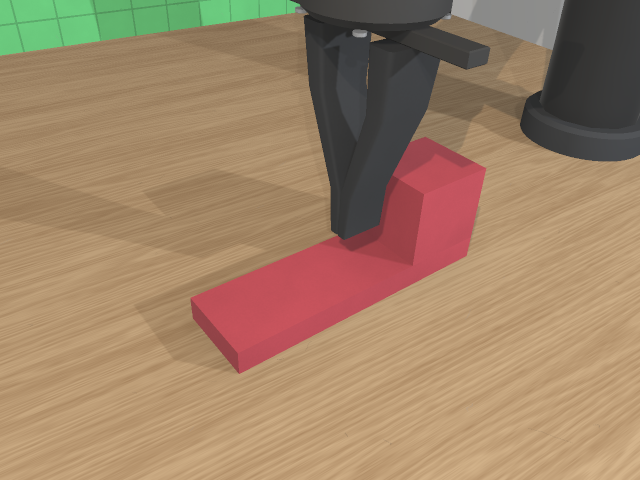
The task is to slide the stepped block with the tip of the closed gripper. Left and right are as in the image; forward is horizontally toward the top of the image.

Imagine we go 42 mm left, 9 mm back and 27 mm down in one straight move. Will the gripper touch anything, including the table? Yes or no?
Yes
